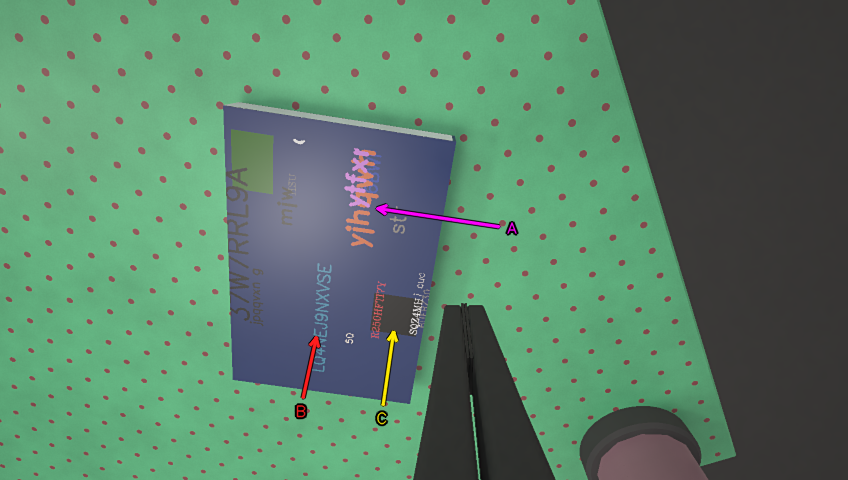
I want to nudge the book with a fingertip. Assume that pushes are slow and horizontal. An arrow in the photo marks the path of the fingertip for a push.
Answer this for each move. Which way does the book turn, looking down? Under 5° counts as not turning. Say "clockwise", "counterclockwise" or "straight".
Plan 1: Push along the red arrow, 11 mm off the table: straight
